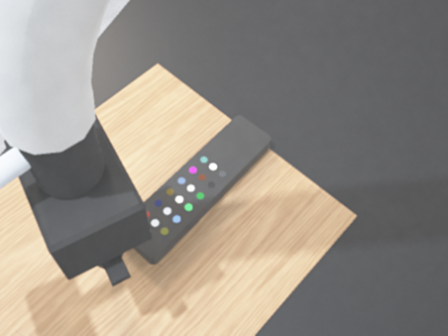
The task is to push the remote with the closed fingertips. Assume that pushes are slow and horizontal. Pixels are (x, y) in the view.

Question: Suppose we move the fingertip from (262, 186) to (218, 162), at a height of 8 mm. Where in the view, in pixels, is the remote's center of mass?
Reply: (199, 184)

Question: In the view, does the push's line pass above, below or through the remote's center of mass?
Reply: Above it

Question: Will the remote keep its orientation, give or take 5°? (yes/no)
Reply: no
